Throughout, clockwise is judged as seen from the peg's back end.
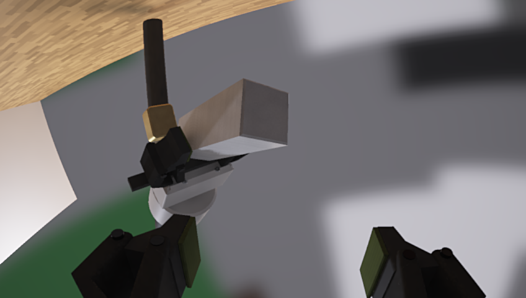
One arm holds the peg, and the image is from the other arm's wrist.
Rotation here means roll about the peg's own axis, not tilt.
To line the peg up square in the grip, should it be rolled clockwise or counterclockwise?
Clockwise
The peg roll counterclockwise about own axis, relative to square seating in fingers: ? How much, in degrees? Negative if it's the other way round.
24
